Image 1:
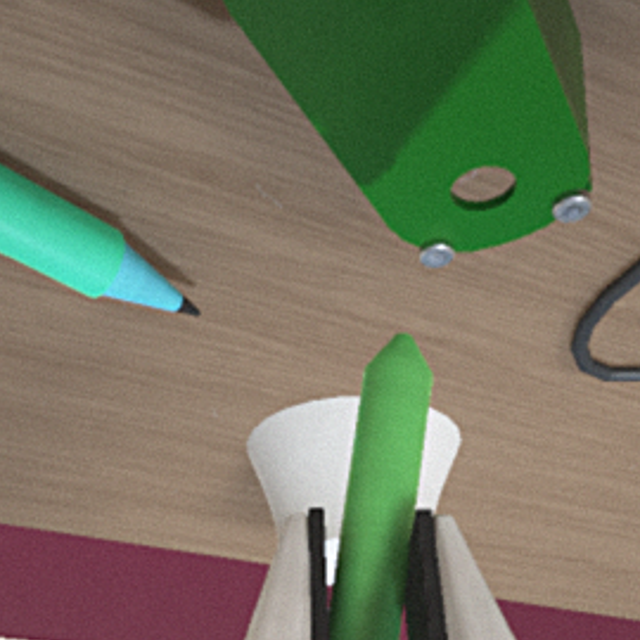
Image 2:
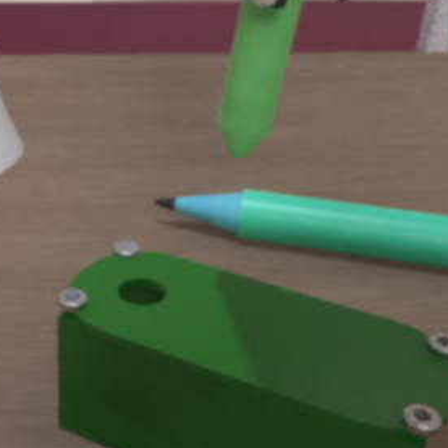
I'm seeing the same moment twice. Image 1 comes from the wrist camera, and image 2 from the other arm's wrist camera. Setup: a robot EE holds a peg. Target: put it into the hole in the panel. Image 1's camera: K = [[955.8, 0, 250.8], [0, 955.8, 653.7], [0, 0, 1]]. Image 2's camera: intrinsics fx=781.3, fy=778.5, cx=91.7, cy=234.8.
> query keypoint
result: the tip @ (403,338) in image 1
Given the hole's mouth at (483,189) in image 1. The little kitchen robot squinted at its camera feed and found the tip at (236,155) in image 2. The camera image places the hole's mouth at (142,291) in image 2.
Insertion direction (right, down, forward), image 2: [-0.01, 0.87, 0.50]

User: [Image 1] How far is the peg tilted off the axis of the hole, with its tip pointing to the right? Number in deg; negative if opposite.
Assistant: 8.2

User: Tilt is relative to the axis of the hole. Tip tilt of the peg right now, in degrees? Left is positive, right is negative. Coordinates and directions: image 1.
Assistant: -8.2°
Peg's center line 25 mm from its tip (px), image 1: (383,477)
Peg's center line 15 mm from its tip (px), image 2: (251,88)
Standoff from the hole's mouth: 35.5 mm

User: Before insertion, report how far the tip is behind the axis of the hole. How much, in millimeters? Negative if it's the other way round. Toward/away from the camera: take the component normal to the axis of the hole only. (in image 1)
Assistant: -12.0

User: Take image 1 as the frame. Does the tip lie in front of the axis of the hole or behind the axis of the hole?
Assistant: In front
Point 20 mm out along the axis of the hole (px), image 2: (145,218)
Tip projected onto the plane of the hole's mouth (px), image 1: (398,154)
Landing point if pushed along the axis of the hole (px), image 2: (220,292)
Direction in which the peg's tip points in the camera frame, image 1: [0.16, -0.96, 0.21]
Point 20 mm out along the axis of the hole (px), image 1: (487,287)

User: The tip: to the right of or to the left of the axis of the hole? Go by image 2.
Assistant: Right

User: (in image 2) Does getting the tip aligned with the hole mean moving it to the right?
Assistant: No
